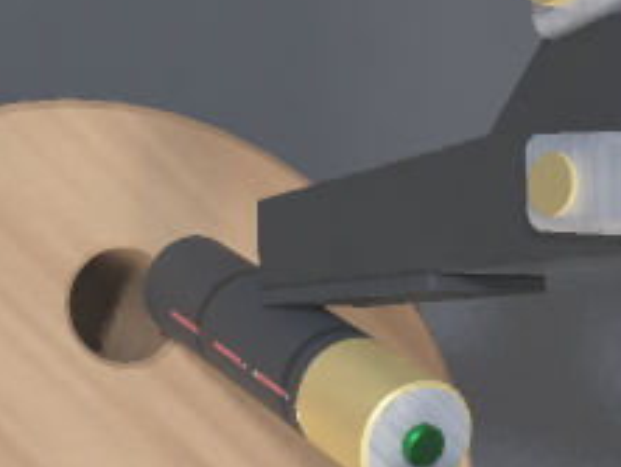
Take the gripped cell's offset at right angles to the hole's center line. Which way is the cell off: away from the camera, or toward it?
away
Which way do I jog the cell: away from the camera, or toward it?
toward
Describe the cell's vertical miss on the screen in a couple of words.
Too far up
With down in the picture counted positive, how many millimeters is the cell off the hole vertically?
-1 mm
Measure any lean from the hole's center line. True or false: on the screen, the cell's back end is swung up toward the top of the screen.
False
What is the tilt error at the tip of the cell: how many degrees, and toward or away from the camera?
3° toward the camera
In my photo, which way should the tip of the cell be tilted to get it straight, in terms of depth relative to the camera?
Away from the camera
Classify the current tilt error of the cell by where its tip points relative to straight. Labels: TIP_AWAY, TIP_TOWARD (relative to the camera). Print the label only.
TIP_TOWARD
